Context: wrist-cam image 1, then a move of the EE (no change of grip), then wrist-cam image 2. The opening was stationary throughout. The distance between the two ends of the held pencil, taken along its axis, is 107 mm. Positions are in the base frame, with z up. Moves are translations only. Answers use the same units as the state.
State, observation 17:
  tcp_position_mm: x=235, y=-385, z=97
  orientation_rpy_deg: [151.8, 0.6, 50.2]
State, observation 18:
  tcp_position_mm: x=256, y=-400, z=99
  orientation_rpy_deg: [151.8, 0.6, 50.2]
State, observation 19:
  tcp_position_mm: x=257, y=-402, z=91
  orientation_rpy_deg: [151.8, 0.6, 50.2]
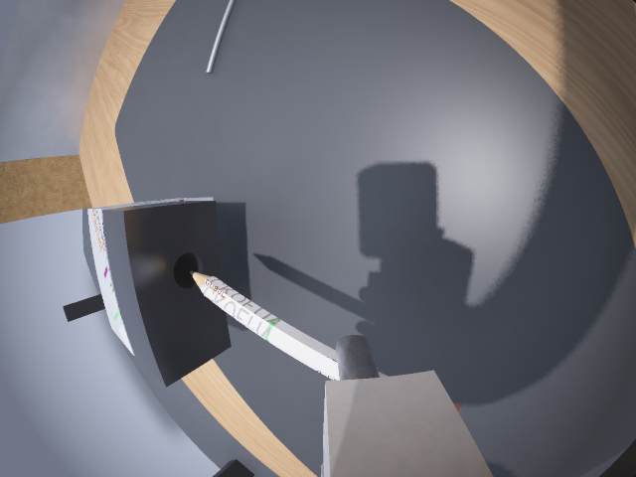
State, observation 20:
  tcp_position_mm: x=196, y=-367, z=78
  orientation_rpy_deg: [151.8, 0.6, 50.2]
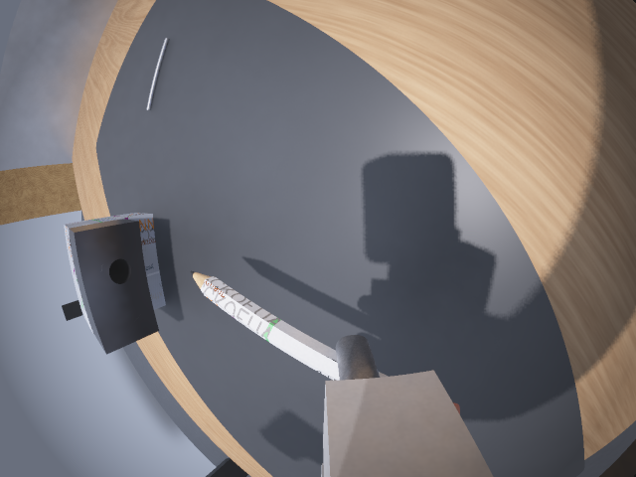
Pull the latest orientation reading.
[151.8, 0.6, 50.2]
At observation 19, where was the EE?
x=257, y=-402, z=91
